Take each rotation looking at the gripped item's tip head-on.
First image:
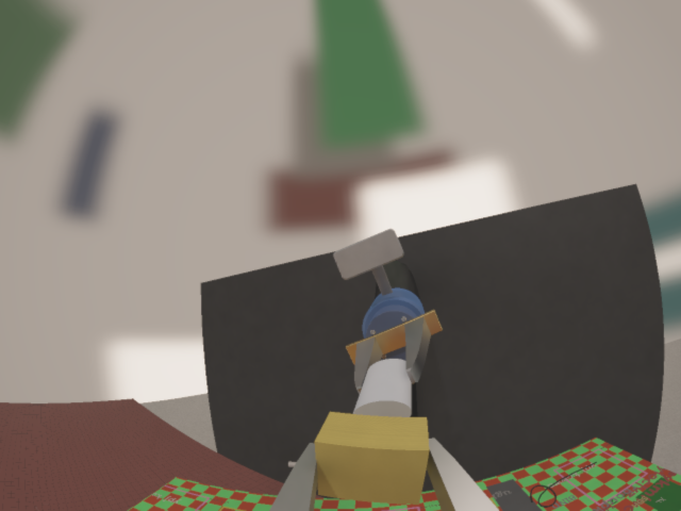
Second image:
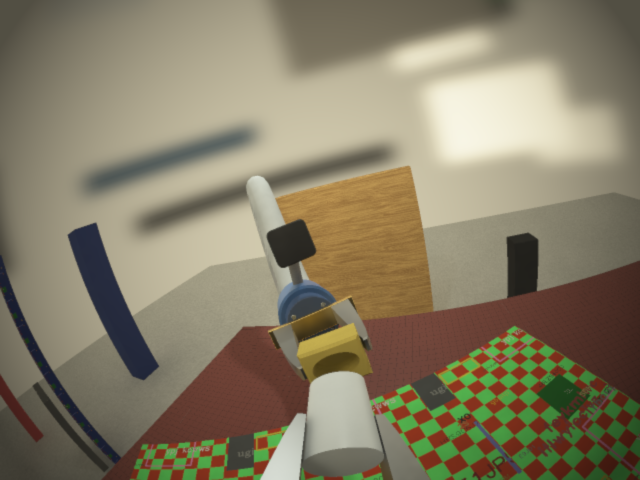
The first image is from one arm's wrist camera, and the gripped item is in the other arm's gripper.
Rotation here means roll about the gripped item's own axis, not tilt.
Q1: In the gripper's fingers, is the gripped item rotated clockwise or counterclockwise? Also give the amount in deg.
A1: 13° clockwise
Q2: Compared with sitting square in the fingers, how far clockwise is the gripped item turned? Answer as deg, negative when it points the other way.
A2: 13
